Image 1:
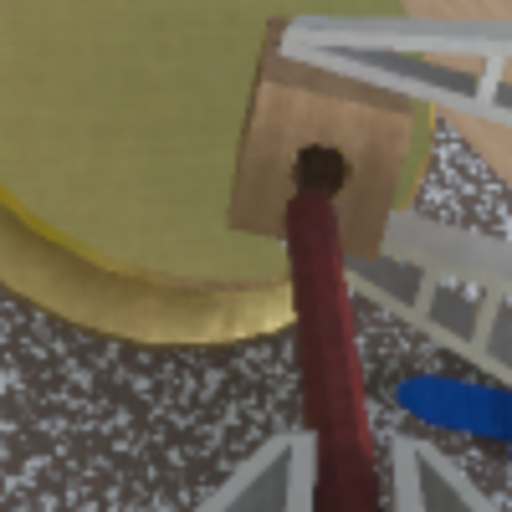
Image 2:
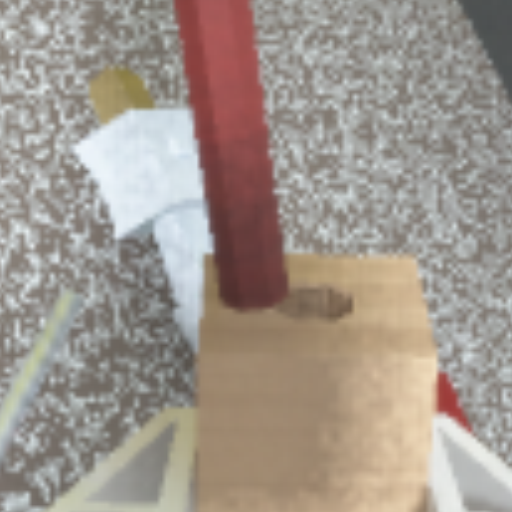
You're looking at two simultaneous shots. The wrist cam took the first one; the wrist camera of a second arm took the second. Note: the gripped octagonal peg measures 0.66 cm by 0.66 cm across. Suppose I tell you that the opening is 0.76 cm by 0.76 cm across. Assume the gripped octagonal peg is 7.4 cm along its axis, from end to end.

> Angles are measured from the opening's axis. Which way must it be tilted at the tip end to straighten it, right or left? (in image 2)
left

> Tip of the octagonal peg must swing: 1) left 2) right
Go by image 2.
1
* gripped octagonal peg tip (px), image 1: (309, 212)
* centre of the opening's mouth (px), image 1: (320, 172)
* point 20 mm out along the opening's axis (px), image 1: (321, 220)
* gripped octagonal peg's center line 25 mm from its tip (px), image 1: (321, 308)
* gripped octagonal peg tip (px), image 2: (254, 292)
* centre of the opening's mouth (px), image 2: (313, 301)
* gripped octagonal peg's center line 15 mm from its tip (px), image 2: (234, 151)
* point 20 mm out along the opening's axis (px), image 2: (320, 101)
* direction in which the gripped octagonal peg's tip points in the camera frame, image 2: [0.13, 0.90, 0.42]
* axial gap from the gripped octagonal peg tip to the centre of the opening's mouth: 0.8 mm
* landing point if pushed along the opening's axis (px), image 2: (254, 299)
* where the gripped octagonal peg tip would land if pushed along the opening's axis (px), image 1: (309, 211)
